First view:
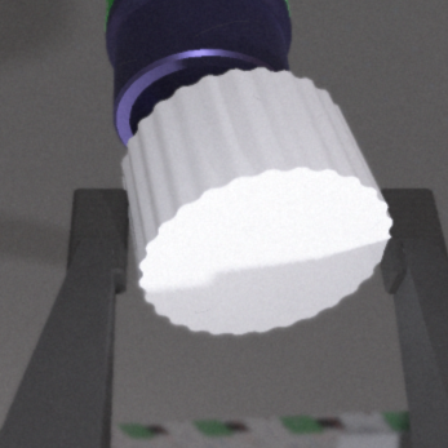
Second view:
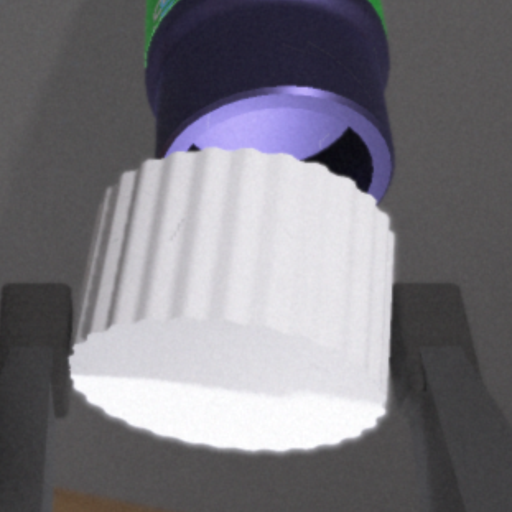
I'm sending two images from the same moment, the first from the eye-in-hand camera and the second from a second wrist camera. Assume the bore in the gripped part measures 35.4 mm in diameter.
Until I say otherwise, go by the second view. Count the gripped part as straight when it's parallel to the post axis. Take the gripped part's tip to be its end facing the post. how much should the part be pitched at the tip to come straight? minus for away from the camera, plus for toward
-6°
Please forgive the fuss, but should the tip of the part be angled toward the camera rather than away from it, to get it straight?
No
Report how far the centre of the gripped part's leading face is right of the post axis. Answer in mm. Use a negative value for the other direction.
-4.9
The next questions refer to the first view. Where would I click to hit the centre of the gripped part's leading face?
[234, 161]
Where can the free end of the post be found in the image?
[204, 121]
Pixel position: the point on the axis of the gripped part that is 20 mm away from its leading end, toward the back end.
[261, 246]
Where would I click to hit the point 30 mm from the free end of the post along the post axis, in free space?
[213, 258]
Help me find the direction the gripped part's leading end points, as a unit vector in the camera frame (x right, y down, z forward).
[-0.16, -0.73, 0.66]
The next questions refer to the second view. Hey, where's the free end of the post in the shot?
[273, 181]
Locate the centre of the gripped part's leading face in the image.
[242, 239]
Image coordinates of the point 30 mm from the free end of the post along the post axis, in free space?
[287, 358]
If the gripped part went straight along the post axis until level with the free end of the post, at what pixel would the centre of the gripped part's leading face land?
[239, 183]
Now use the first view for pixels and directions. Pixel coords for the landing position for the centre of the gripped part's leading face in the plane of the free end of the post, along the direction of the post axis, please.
[230, 118]
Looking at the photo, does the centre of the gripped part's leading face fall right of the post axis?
Yes
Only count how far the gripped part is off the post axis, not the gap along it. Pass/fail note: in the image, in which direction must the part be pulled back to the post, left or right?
Left
